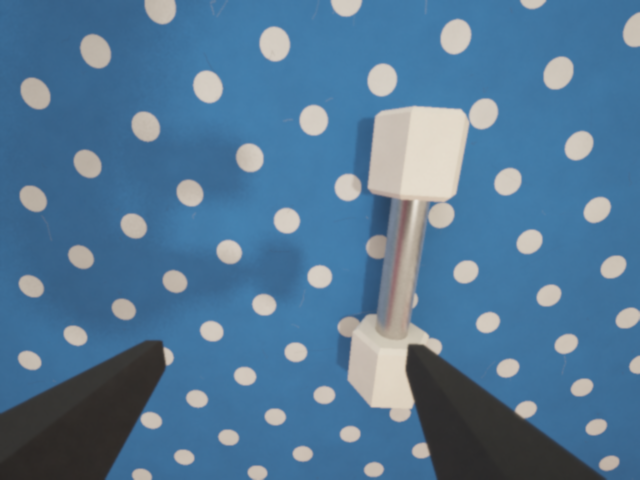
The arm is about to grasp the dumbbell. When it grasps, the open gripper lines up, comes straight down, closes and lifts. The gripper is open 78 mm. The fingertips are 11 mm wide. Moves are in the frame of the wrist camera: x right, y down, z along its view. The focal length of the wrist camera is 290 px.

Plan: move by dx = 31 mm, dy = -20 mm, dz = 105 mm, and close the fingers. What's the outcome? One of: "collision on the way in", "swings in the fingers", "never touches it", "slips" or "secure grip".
collision on the way in
